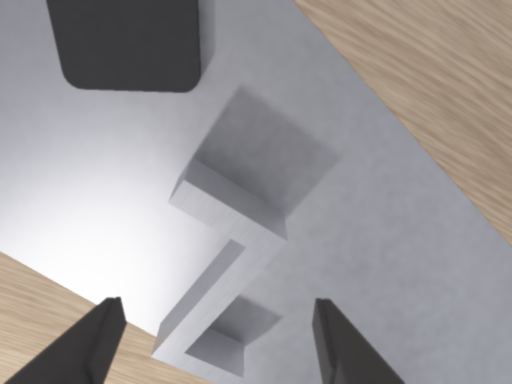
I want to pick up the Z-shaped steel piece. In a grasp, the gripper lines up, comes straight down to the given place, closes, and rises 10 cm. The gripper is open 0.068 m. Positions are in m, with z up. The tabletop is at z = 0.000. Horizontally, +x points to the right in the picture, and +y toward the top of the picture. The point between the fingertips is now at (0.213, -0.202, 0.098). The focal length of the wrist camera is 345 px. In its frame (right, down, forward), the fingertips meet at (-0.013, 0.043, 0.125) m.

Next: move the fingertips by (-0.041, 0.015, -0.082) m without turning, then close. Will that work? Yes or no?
No

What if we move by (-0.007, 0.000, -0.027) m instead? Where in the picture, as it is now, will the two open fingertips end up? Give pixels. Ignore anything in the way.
(128, 260) and (287, 262)

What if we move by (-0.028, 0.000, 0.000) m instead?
(45, 309) and (235, 311)
